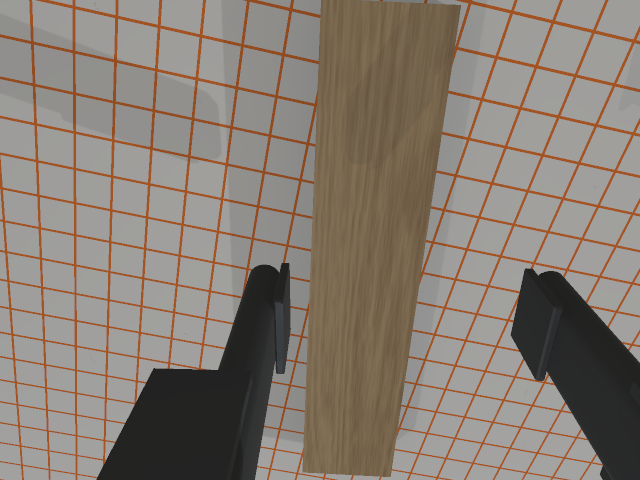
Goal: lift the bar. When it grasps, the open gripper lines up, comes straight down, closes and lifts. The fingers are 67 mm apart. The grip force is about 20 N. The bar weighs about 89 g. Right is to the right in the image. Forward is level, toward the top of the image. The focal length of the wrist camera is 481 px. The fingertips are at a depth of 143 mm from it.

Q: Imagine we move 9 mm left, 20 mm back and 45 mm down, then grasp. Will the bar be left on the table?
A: No.

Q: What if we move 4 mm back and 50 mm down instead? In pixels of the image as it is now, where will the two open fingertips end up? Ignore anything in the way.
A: [301, 238] and [471, 242]

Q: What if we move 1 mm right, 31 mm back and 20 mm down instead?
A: [298, 341] and [484, 345]

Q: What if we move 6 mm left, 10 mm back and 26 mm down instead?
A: [280, 282] and [468, 286]
